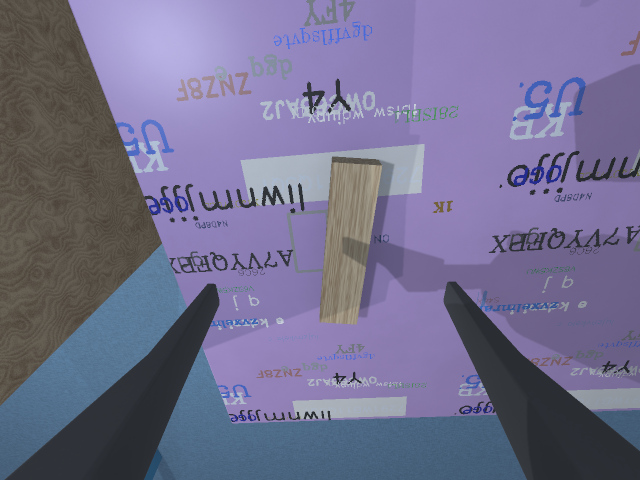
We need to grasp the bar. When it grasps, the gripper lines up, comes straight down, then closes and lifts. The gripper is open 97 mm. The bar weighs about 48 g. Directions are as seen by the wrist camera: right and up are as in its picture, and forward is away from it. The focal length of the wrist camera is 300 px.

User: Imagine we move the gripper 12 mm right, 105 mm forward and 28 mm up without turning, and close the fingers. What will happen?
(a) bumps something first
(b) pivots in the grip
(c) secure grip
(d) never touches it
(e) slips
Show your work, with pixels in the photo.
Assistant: Open fingertips: (279, 233) and (404, 231)
Their height above the table: 8 mm
Way in: clear.
The fingers overlap it by 10 mm from their tips.
Width at the pads: 33 mm
Once gripped, the pads press on it head-on.
Weight: about 48 g
Center of mass: (345, 249), 15 mm horizontally from the middle of where it's gripped
The pads can hold that.
Answer: c
